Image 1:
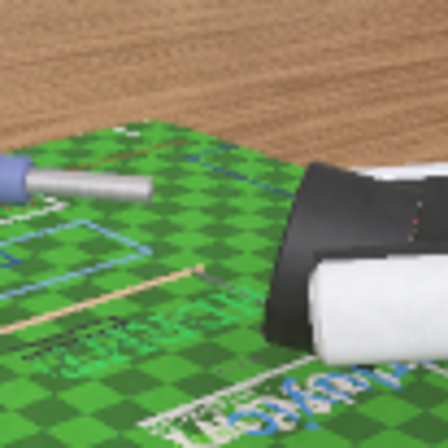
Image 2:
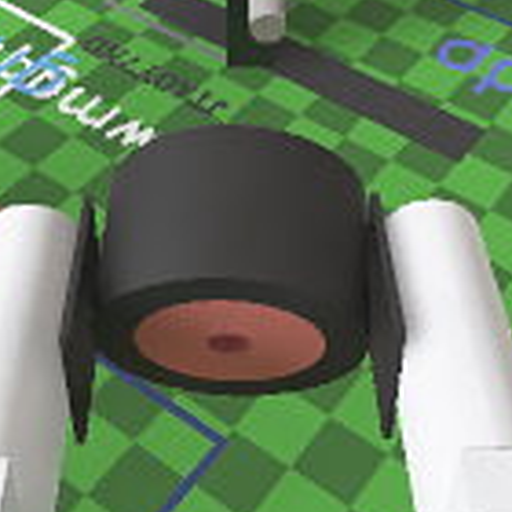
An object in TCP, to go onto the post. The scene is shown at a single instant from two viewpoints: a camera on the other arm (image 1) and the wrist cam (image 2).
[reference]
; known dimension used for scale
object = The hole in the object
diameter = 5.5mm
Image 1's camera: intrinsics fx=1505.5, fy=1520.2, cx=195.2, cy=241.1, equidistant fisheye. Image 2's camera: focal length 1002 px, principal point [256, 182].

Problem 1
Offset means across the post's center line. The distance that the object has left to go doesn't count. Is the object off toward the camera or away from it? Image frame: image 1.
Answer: toward
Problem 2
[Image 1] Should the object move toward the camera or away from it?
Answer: away
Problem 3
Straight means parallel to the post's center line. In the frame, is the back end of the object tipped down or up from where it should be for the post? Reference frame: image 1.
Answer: down
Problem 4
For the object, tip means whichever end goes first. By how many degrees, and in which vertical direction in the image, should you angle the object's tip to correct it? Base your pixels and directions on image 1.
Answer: 10° down
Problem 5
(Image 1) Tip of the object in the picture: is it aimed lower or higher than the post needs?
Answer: higher
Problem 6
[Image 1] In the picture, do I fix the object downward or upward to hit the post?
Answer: Fix it upward in the picture.
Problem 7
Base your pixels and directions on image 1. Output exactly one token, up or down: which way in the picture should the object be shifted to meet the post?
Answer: up
